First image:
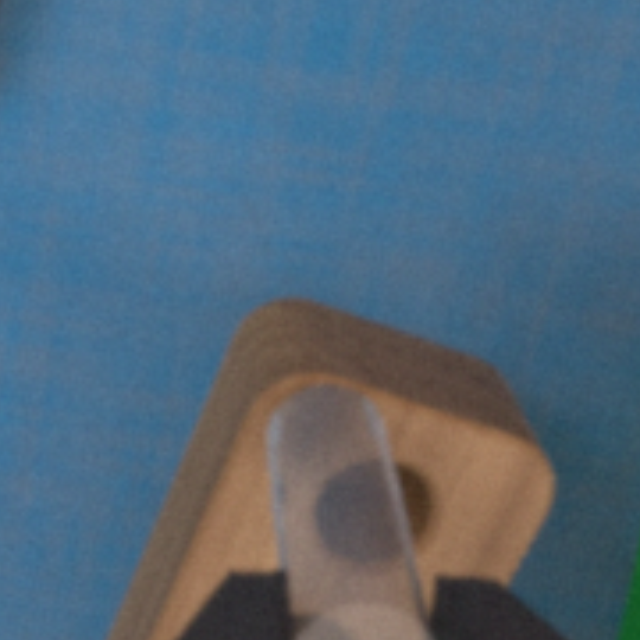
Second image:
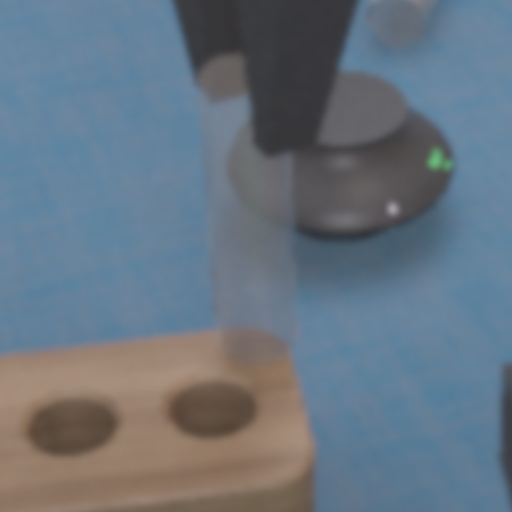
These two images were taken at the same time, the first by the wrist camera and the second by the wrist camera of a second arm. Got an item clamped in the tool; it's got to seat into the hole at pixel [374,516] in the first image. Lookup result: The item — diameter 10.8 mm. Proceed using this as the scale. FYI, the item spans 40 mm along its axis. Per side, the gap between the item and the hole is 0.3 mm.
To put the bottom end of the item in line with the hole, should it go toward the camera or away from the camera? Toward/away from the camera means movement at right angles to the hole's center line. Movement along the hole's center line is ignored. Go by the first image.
Away
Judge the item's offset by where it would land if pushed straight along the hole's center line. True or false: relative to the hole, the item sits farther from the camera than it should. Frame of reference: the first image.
False
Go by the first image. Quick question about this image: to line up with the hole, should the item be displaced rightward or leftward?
It should be displaced rightward.
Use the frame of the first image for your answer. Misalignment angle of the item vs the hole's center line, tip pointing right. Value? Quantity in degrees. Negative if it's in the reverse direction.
+2
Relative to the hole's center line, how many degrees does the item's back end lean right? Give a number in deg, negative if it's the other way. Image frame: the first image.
-2
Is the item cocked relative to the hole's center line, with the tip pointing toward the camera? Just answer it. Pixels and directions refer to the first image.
No
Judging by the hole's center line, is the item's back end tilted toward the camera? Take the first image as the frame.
Yes
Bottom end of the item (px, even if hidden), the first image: [324, 435]
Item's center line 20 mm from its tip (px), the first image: [341, 536]
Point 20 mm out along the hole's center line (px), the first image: [406, 626]
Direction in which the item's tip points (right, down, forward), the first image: [0.02, -0.54, 0.84]
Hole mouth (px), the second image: [211, 404]
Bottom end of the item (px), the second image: [256, 342]
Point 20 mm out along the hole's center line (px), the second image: [203, 284]
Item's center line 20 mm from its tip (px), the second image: [250, 217]
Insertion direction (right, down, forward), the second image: [0.01, 0.74, 0.67]
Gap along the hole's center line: 2 mm
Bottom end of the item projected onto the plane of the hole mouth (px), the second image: [257, 355]
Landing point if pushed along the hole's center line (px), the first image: [322, 424]
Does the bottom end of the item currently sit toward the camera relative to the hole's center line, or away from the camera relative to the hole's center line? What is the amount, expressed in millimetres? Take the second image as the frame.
9 mm away
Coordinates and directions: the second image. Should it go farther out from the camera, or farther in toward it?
Farther in toward the camera, 9 mm.
